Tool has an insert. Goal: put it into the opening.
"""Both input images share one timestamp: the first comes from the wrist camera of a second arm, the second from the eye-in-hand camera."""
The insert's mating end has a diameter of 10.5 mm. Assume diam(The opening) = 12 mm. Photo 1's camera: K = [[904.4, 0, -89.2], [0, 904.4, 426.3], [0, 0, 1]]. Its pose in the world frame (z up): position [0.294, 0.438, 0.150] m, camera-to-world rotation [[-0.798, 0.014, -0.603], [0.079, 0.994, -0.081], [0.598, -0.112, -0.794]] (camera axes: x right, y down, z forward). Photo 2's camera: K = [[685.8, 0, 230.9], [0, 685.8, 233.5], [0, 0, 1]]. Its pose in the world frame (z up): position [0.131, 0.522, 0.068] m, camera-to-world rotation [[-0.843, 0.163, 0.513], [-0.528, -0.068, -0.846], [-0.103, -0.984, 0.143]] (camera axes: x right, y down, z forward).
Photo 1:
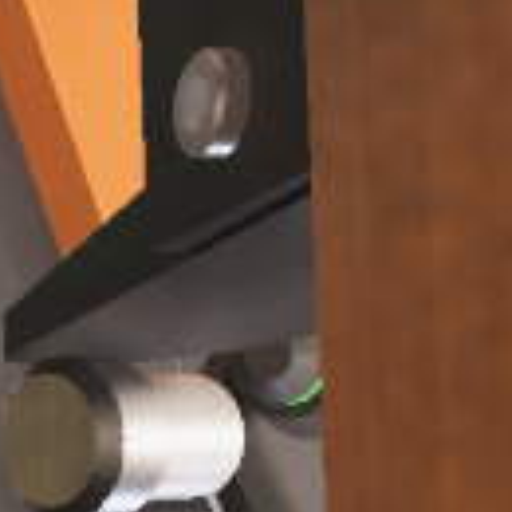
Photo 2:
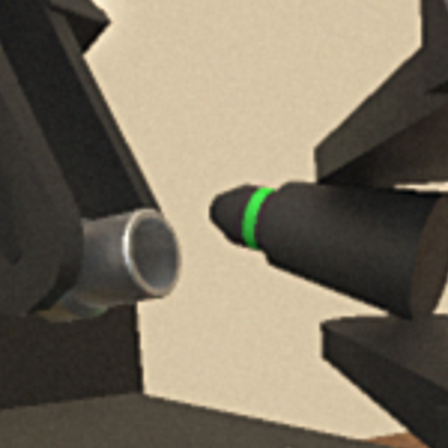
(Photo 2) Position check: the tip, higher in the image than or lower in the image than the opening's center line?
higher
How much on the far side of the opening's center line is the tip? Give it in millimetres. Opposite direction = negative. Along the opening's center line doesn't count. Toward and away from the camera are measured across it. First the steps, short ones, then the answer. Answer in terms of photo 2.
Photo 2: tip at (218, 209), opening at (156, 253)
Photo 1: tip at (268, 357), opening at (190, 435)
Let g be the gap along the axis, d the offset away from photo 2's camera, and s the offset downward in photo 2
s ≈ -5.0 mm
In photo 2 it looks 11.8 mm out along the axis: 0.8 g + 0.61 d + 0.02 s = 11.8
In photo 1 it looks -9.2 mm across the axis (down is positive): -0.99 d - 0.11 s = -9.2
Solving: g = 7.4 mm, d = 9.8 mm
Final answer: 9.8
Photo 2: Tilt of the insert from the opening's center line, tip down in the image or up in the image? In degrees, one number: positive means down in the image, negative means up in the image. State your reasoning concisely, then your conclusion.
Tip at (218, 209)
30 mm back along its center line: (383, 247)
If it were straight, that would be at (386, 172)
The difference has a component of 72.8 px down in the image
At about 6.73 px/mm, that's 72.8 / 6.73 = 10.8 mm
Its back end leans asin(10.8 / 30) = 21° that way, so its tip points up in the image
Final answer: -21
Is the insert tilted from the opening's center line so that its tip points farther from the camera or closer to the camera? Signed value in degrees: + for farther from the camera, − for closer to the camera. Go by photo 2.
4
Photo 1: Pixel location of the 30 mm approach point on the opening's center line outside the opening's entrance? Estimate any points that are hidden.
(320, 431)
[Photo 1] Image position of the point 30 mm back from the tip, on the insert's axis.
(306, 374)
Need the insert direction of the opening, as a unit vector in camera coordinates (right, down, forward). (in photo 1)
[-0.80, 0.01, -0.60]
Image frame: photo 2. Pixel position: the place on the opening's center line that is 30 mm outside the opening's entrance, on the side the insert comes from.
(322, 220)
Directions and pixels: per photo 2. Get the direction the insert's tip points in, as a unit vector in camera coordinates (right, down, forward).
[-0.83, -0.21, 0.52]
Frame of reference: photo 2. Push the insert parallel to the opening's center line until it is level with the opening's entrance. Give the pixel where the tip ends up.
(183, 217)
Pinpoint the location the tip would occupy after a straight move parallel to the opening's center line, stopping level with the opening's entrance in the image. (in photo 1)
(231, 355)
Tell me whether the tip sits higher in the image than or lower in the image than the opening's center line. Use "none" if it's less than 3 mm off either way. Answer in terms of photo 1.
higher
